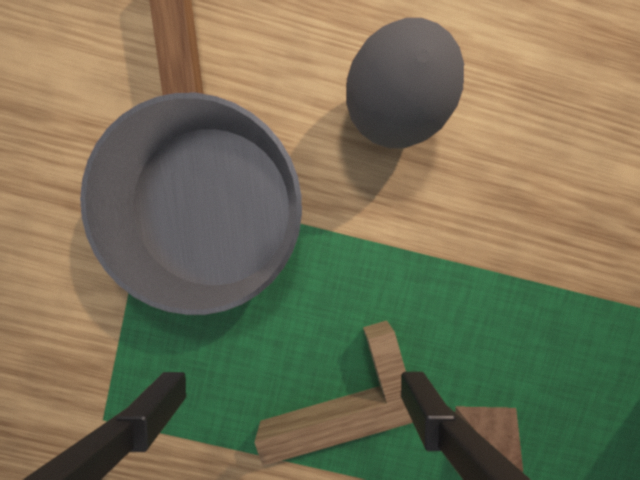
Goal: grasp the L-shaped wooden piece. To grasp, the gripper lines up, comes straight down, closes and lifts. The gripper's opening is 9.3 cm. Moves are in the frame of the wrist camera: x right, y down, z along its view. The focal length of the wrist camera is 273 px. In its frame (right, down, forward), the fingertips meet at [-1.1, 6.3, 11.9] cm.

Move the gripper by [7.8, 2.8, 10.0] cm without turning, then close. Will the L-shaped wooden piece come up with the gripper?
Yes

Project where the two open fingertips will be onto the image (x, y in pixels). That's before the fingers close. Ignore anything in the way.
[345, 353] and [460, 353]

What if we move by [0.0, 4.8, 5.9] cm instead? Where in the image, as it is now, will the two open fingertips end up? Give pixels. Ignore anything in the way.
[230, 411] and [373, 411]

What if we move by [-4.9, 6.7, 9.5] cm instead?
[183, 405] and [302, 405]
